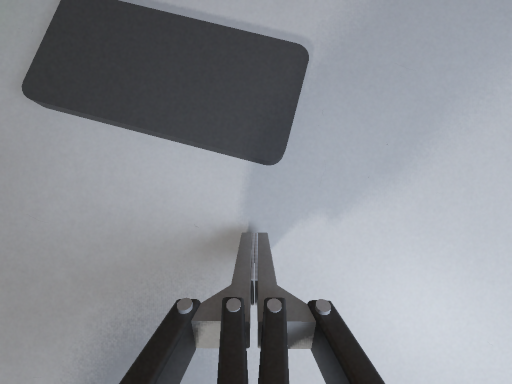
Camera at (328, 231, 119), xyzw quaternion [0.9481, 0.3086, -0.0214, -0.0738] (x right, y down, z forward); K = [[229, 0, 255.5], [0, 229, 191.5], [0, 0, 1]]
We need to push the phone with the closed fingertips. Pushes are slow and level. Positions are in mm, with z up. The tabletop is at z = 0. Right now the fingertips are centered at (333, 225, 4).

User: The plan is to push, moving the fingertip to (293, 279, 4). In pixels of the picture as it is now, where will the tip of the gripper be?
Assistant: (253, 115)

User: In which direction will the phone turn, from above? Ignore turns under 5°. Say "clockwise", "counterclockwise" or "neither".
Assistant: counterclockwise
